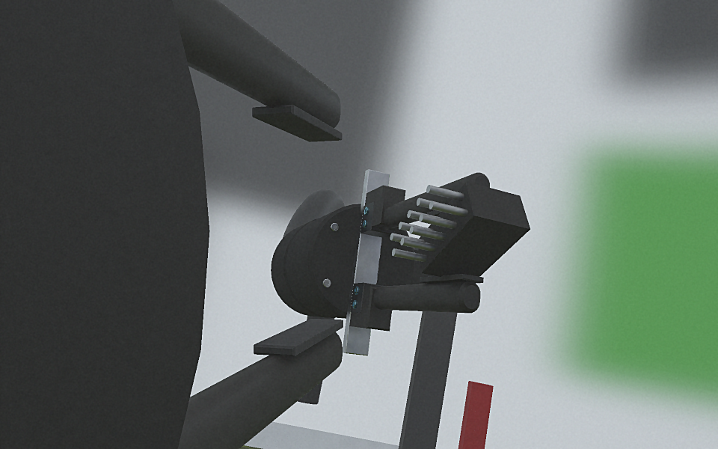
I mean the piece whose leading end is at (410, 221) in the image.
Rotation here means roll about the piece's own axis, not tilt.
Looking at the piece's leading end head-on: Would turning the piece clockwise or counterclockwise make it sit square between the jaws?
clockwise
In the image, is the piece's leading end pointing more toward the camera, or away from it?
toward
